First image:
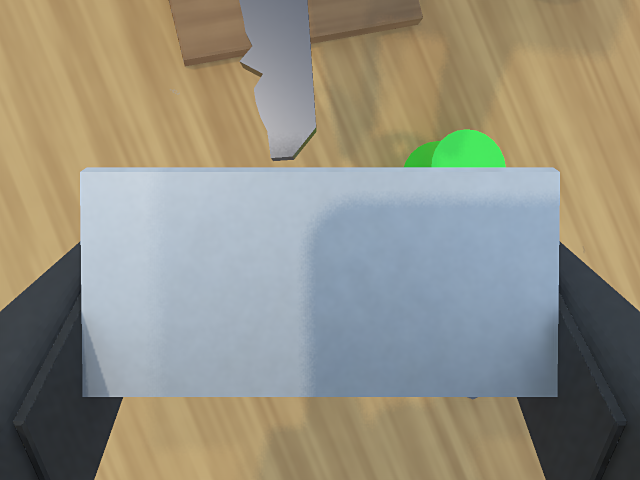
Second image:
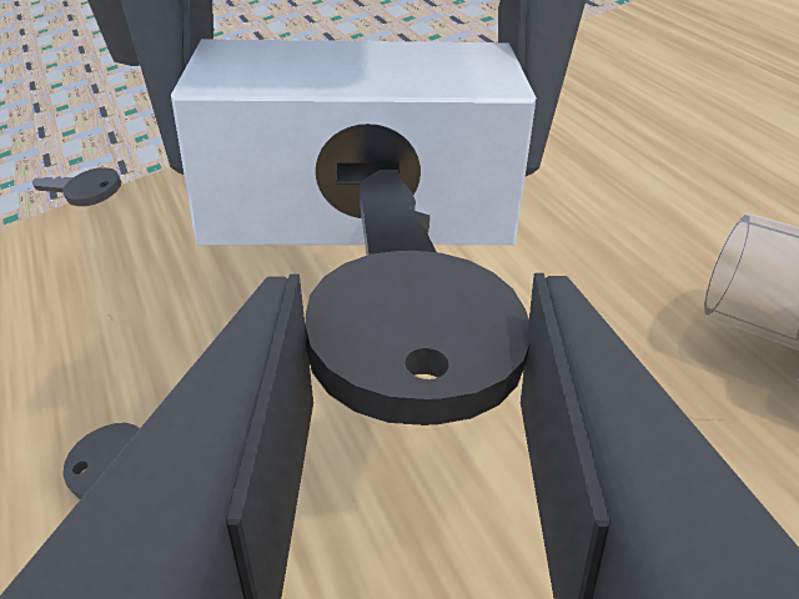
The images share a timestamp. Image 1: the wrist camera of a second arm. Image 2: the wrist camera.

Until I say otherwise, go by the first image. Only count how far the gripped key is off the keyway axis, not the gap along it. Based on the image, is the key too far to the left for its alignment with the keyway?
Yes
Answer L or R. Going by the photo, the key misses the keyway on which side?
L
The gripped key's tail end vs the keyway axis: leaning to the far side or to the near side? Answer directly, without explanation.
far side
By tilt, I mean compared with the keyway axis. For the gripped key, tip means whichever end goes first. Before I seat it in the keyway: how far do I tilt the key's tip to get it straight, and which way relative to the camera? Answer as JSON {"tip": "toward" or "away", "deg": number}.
{"tip": "away", "deg": 2.7}
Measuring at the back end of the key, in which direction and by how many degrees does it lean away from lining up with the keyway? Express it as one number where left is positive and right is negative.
+3.8°
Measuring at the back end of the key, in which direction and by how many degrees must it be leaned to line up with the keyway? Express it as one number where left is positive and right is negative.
-3.8°
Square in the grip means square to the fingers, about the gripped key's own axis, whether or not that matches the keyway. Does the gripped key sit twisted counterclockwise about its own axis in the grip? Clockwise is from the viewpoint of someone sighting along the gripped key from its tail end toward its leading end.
no
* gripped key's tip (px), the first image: [282, 158]
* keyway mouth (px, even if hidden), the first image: [306, 175]
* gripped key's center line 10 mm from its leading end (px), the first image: [276, 69]
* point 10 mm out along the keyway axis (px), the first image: [306, 85]
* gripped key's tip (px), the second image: [388, 177]
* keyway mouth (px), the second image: [368, 173]
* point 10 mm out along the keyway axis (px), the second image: [368, 211]
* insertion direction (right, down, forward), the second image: [-0.04, -0.60, 0.80]
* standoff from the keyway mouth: 1.8 mm
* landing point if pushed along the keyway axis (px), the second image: [387, 171]
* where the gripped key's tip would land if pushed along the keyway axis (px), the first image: [282, 175]
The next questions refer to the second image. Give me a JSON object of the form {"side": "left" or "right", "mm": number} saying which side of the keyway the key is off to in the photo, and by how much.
{"side": "right", "mm": 2.6}
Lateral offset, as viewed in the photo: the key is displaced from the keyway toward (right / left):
Right
